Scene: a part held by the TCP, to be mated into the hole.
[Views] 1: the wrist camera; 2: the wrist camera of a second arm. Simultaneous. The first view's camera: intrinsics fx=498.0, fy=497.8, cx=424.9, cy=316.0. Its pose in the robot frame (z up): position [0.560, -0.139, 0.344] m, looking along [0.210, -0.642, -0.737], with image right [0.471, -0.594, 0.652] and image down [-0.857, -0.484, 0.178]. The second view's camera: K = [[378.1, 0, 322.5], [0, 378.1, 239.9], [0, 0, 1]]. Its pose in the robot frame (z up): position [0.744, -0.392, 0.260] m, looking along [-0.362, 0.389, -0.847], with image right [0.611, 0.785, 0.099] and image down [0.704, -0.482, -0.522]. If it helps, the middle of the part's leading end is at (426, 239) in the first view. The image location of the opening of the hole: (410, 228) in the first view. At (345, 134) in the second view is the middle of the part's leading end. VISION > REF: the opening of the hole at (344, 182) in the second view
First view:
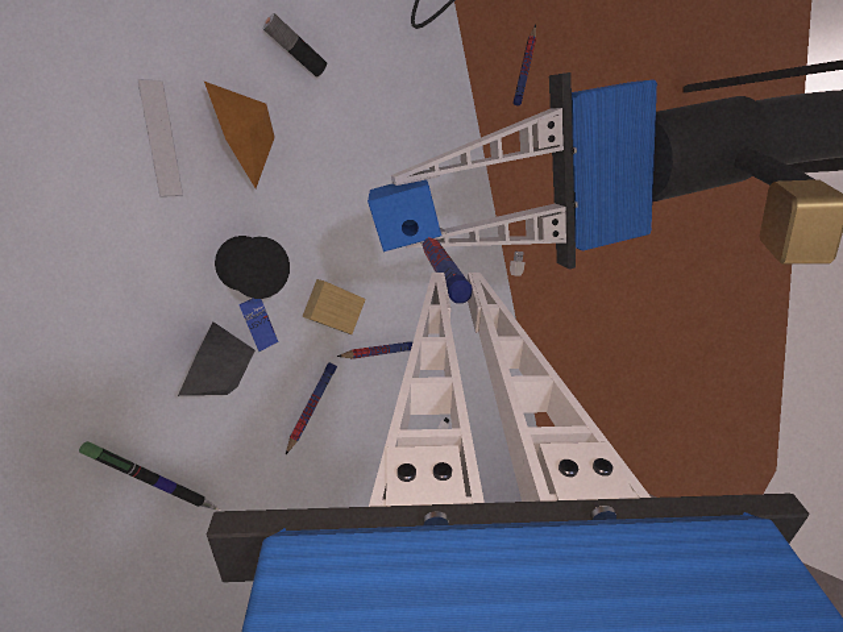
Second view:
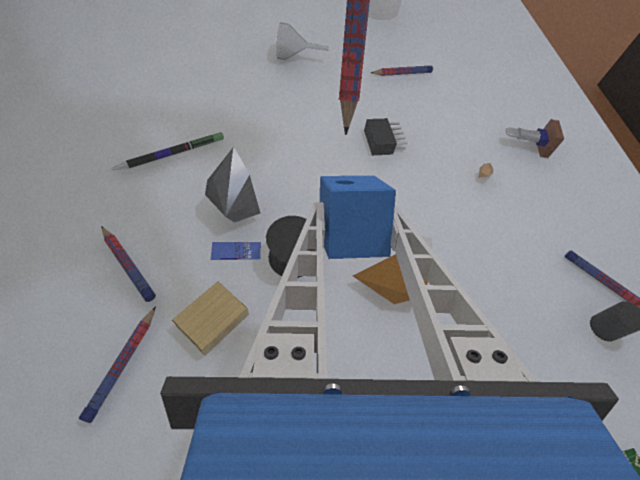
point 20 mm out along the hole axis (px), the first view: (411, 237)
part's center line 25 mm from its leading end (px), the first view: (433, 250)
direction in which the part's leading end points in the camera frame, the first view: [-0.14, -0.37, 0.92]
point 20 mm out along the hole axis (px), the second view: (346, 141)
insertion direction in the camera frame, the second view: [-0.02, 0.94, 0.34]
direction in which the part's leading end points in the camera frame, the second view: [-0.07, 0.90, 0.42]
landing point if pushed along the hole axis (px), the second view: (343, 185)
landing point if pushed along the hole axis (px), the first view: (423, 227)

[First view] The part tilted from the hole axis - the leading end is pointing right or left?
left

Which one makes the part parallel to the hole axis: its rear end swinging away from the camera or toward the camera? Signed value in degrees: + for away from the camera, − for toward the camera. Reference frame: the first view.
3

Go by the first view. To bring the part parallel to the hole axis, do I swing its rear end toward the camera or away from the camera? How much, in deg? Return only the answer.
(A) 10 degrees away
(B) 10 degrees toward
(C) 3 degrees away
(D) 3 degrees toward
C

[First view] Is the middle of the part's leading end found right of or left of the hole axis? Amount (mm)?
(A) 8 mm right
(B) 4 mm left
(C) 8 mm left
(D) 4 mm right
A
